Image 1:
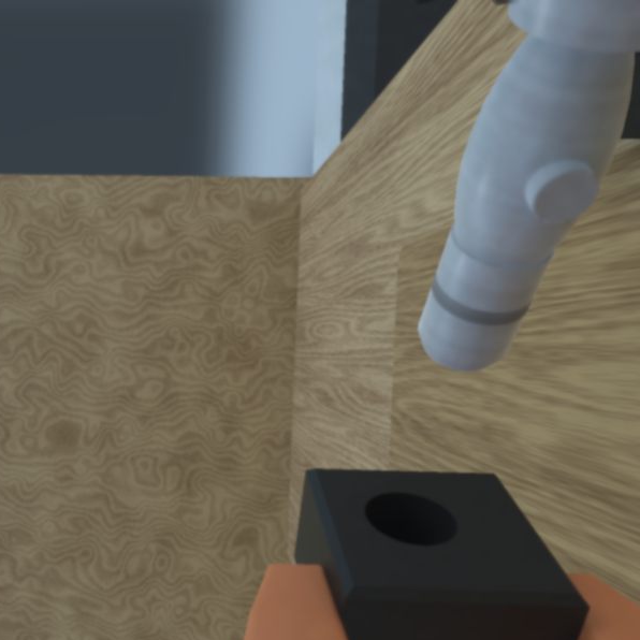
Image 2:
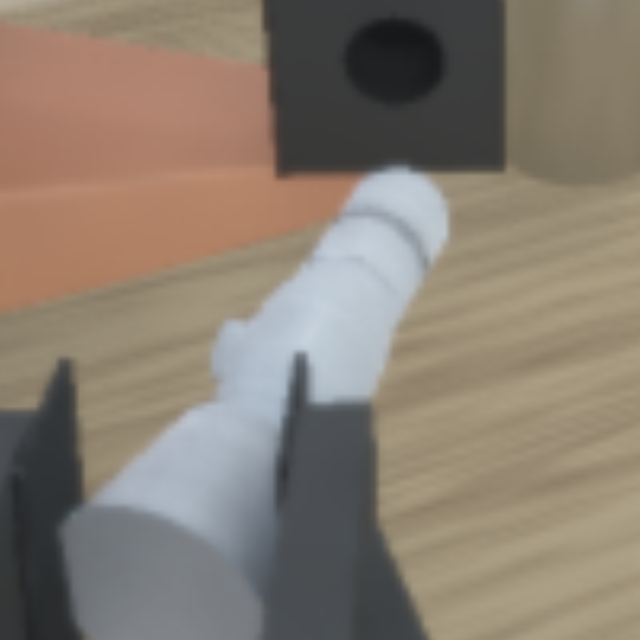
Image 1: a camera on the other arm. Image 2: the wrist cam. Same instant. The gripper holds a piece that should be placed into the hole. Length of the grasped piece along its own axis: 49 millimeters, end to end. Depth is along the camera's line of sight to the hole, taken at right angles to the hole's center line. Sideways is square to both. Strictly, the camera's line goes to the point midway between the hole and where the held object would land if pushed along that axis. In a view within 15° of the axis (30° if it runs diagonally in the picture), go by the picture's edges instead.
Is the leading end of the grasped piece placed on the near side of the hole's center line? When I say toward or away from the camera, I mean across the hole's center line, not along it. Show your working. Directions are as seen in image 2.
Image 2: leading end at (407, 204), hole at (395, 61)
Image 1: leading end at (458, 347), hole at (410, 517)
Let g be the gap along the axis, d the offset away from image 2's camera, and s the offset to the right in image 2
s ≈ 1.7 mm
In image 2 it looks 13.4 mm out along the axis: 0.53 g + 0.85 d - 0.01 s = 13.4
In image 1 it looks 19.8 mm out along the axis: 0.83 g + 0.18 d + 0.53 s = 19.8
Solving: g = 22.4 mm, d = 1.8 mm
=> no
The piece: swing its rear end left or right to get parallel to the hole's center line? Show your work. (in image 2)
Leading end at (407, 204)
30 mm back along its center line: (273, 418)
If it were straight, that would be at (401, 436)
The difference has a component of 128.6 px left
At about 12.66 px/mm, that's 128.6 / 12.66 = 10.2 mm
Its rear end leans asin(10.2 / 30) = 20° that way, so its leading end points right
=> right
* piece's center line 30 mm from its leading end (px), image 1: (562, 87)
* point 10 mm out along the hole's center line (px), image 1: (425, 448)
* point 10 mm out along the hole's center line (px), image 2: (392, 114)
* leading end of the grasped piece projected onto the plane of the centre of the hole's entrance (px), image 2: (410, 77)
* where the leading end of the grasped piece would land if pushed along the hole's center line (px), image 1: (422, 510)
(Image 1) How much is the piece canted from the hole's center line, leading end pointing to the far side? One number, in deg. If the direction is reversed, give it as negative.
19
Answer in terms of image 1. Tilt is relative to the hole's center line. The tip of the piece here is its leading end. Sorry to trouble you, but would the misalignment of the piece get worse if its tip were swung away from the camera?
Yes
